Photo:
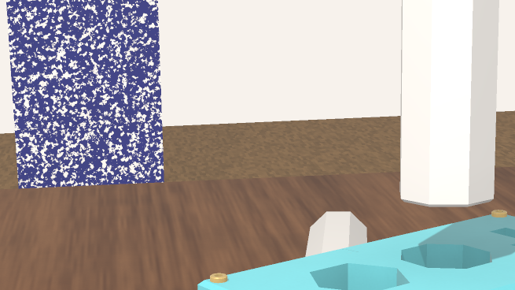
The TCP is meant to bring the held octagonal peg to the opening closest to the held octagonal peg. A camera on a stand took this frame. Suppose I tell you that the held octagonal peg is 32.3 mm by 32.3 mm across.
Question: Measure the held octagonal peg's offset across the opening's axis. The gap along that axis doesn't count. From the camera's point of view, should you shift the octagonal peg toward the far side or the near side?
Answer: The far side
